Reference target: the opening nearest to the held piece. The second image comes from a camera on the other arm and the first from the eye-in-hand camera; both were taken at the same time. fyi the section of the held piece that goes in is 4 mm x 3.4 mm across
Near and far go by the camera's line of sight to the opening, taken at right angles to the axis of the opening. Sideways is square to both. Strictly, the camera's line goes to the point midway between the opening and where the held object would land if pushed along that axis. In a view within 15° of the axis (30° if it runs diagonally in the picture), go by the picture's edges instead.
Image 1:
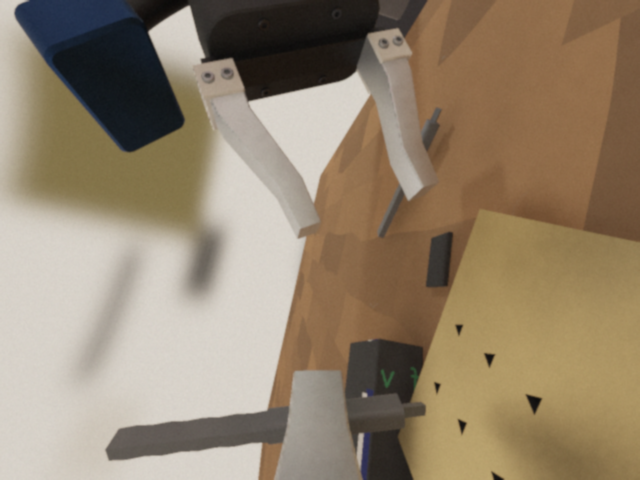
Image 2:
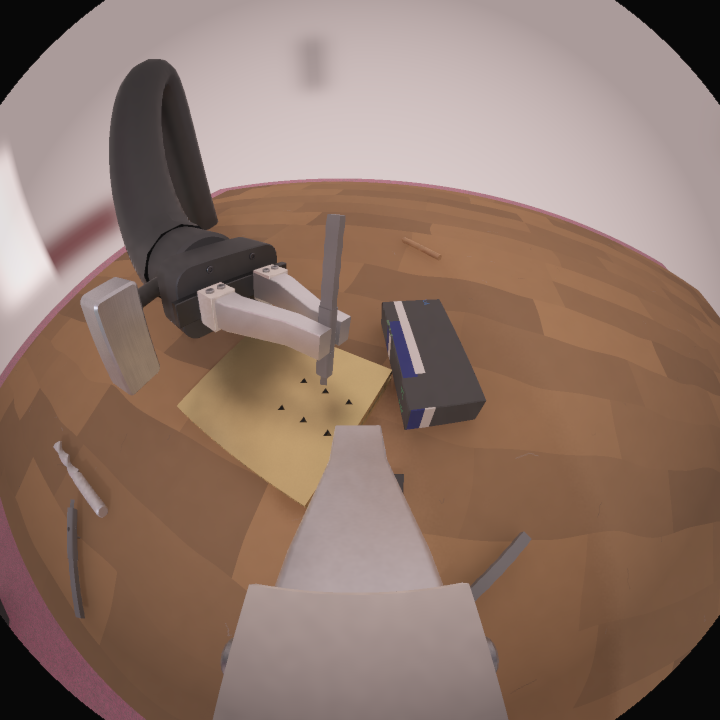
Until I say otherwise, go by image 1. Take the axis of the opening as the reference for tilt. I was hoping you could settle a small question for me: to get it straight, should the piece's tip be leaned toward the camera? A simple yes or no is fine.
No
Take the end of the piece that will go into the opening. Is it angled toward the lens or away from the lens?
Toward the lens
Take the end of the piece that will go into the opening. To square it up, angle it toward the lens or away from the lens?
Away from the lens
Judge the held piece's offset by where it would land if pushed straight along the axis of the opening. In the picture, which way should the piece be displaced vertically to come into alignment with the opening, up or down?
Down
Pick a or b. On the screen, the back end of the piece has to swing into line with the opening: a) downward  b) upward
b
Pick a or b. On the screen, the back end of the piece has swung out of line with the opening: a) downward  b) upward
a
